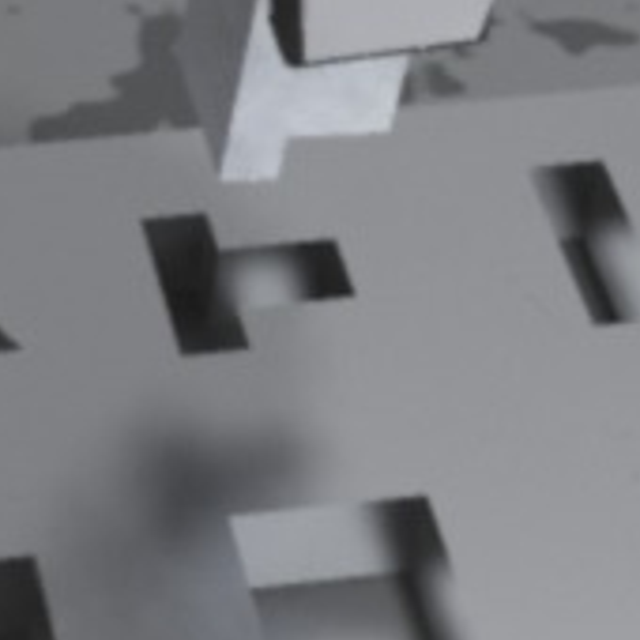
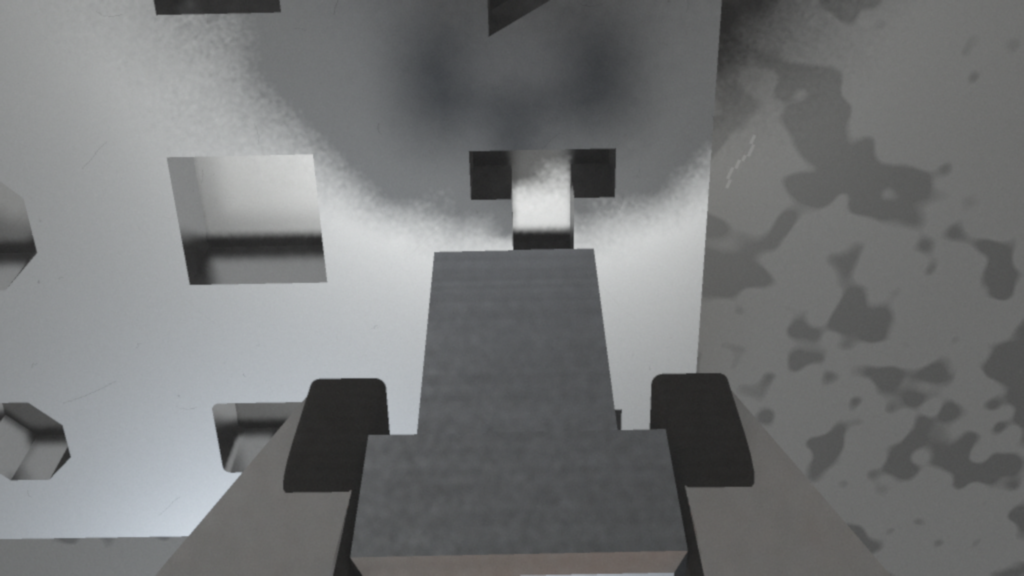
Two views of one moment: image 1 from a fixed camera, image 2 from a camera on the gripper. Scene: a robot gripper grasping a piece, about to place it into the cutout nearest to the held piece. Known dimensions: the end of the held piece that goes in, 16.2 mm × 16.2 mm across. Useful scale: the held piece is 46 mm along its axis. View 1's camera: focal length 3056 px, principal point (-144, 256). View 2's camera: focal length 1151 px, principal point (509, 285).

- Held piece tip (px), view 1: (287, 116)
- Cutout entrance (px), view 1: (253, 276)
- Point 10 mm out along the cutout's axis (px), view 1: (264, 200)
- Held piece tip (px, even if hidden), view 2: (515, 313)
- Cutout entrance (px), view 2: (543, 216)
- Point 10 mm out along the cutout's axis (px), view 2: (545, 253)
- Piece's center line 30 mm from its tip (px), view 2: (518, 514)
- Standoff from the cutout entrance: 24 mm
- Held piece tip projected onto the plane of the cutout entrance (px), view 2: (515, 215)
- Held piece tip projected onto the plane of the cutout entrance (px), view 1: (259, 304)

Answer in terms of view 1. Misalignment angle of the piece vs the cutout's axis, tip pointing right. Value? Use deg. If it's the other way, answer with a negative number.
-3.3

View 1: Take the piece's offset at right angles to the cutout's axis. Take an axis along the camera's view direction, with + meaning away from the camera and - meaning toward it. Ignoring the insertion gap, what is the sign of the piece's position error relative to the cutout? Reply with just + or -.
-

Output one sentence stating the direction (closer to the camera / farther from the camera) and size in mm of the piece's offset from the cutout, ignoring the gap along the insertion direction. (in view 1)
The piece is 3 mm closer to the camera.

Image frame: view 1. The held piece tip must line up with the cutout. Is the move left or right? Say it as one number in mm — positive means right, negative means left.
-1

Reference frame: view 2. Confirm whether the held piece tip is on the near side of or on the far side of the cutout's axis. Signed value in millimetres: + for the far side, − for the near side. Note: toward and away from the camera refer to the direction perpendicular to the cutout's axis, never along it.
0

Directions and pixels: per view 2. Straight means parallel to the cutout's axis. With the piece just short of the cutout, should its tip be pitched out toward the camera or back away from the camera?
Back away from the camera

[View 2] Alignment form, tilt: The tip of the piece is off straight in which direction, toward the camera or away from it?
The tip is off straight by 3.7° toward the camera.
